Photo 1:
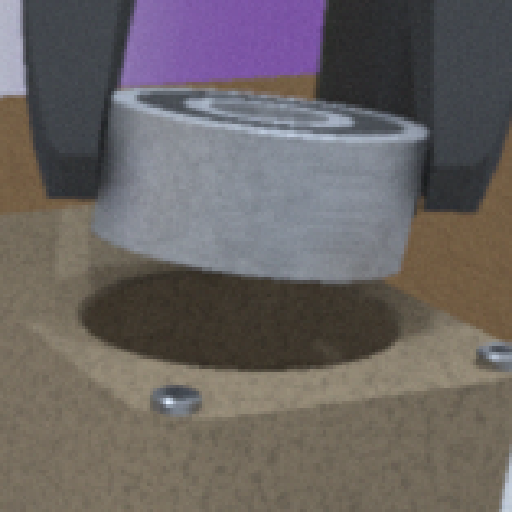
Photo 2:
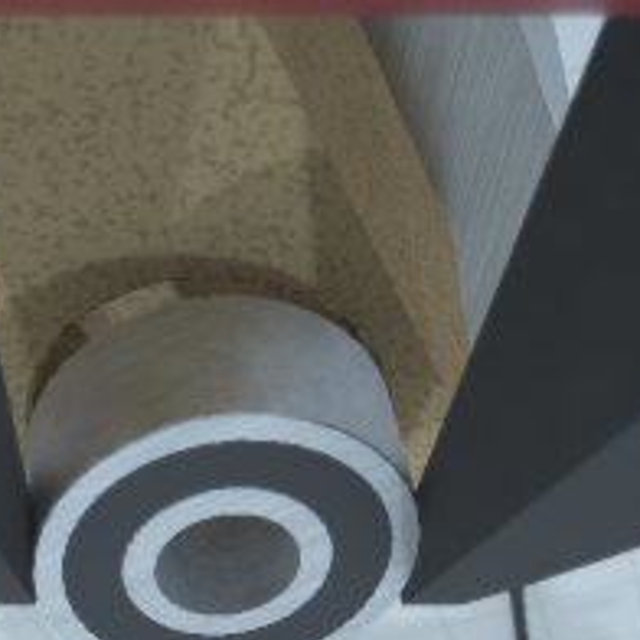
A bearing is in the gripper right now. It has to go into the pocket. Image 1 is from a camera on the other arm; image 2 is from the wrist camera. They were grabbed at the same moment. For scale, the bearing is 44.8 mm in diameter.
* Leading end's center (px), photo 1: (243,244)
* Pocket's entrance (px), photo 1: (237,316)
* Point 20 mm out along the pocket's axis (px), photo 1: (251,180)
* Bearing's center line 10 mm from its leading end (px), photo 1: (256,175)
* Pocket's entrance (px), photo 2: (207,422)
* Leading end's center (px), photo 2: (209,452)
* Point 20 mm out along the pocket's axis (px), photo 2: (210,547)
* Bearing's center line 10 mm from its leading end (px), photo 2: (218,510)
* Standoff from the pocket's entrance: 9 mm
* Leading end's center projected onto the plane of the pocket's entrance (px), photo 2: (208,395)
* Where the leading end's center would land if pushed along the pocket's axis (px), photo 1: (237,305)

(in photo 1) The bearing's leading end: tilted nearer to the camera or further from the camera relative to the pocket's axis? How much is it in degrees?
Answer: 6° nearer

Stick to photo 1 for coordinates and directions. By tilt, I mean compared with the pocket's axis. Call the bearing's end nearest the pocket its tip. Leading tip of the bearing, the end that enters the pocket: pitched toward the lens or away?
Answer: Toward the lens

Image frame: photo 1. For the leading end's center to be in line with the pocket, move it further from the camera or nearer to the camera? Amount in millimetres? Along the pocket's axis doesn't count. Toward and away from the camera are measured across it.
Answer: 5 mm nearer

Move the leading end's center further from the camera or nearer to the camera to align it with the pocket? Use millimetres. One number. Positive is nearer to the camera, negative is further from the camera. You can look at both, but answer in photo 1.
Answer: 5

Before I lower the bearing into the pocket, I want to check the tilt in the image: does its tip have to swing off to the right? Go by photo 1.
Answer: Yes

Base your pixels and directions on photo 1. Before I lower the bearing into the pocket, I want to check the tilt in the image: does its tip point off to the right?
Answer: No
